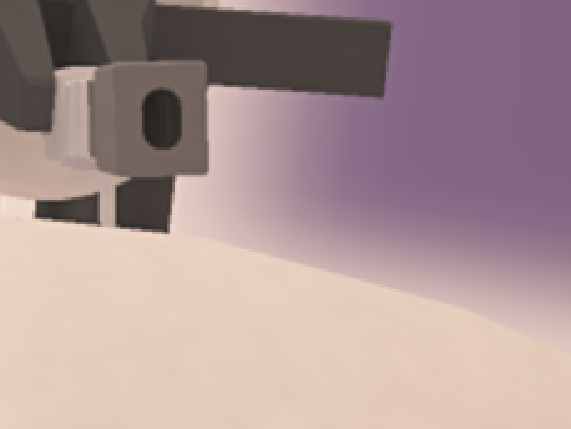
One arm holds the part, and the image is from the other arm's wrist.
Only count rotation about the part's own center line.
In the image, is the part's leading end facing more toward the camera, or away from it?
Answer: Toward
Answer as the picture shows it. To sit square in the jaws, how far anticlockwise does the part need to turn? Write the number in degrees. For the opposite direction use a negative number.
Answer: -5
